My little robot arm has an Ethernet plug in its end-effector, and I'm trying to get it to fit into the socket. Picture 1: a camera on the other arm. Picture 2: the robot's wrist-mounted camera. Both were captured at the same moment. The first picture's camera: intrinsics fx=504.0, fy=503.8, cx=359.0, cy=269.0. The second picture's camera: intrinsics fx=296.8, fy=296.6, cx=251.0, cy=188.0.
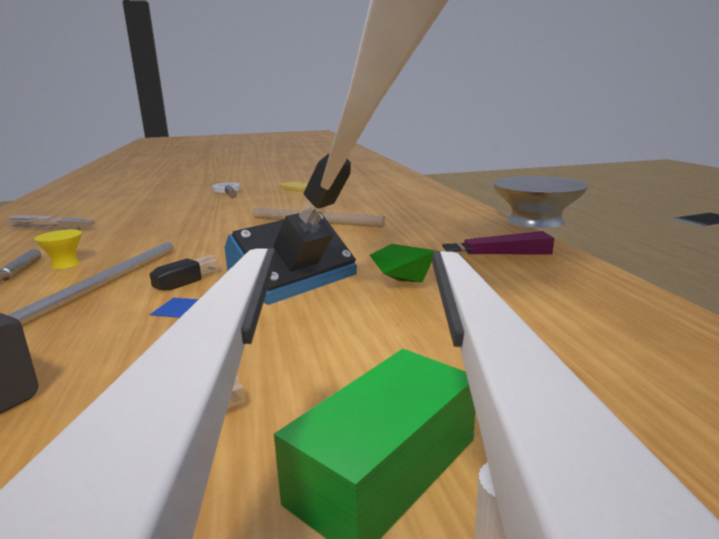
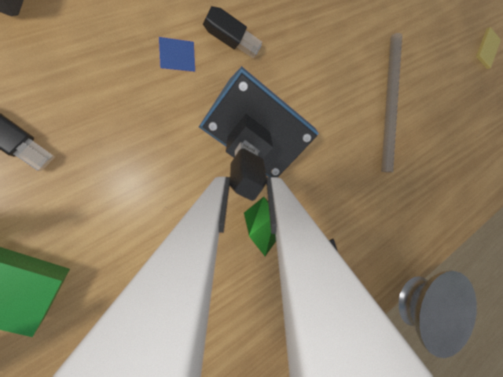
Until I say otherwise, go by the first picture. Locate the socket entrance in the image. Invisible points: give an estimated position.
(310, 225)
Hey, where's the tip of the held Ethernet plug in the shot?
(309, 217)
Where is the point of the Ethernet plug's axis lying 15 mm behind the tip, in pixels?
(318, 198)
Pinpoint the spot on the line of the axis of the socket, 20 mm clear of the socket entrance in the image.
(321, 200)
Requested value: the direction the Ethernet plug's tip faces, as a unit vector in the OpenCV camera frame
[-0.41, 0.62, 0.67]
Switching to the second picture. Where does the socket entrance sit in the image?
(249, 149)
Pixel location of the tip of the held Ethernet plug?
(246, 150)
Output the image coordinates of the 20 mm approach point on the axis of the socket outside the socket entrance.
(249, 163)
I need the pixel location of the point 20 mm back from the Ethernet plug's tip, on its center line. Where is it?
(247, 166)
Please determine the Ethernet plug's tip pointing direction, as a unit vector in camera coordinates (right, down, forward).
[-0.05, -0.53, 0.85]
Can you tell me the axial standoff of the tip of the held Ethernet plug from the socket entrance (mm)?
6.8
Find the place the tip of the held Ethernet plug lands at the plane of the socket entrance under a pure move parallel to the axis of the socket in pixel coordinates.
(246, 146)
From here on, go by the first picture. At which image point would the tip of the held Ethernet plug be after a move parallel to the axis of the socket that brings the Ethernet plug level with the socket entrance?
(305, 225)
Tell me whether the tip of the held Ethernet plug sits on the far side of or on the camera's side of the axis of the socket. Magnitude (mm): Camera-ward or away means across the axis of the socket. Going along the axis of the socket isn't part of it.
1.9 mm to the camera's side
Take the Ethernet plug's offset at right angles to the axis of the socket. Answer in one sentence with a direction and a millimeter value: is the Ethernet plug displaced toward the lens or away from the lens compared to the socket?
It is displaced 1.9 mm toward the lens.
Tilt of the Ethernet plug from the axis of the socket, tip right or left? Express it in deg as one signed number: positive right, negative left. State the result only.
-1
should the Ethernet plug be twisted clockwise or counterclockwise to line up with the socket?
clockwise
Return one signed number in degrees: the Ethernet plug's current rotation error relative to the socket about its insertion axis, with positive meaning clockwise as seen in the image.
-7
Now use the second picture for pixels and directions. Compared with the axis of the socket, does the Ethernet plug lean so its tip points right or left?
left
